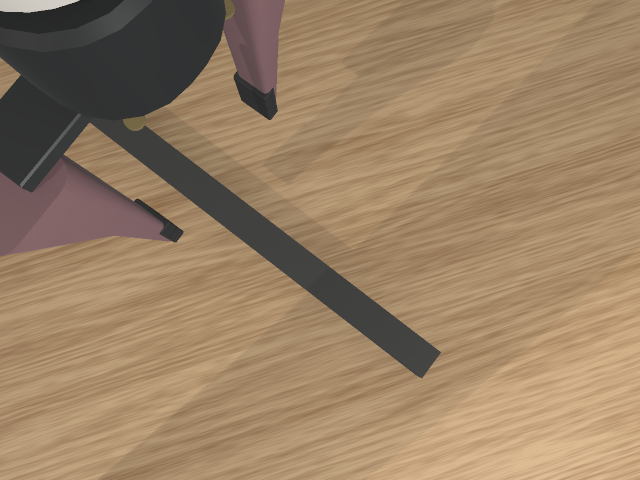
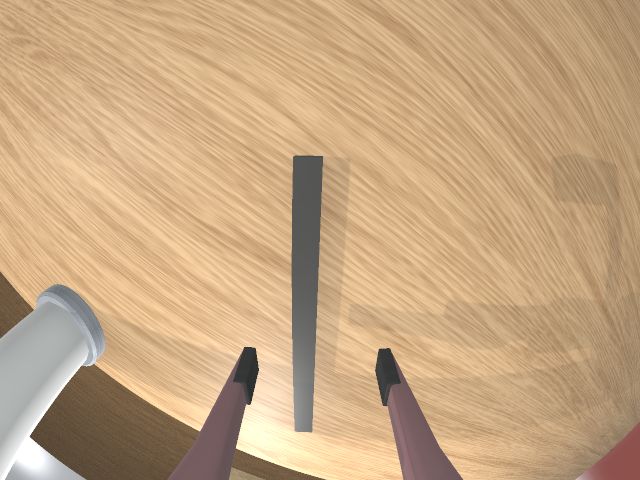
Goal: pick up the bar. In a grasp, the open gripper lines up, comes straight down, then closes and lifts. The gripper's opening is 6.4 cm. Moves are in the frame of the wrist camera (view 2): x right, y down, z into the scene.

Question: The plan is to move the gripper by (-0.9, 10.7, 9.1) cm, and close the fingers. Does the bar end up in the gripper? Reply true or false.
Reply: true
